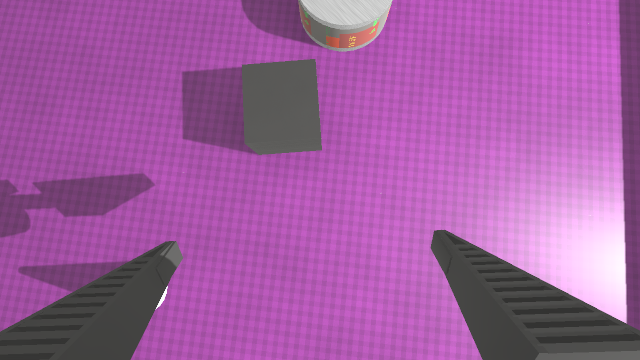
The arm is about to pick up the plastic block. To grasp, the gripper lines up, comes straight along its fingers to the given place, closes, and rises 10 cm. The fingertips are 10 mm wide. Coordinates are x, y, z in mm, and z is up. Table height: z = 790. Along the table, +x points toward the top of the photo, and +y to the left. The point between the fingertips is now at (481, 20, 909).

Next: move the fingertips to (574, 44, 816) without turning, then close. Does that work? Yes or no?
Yes
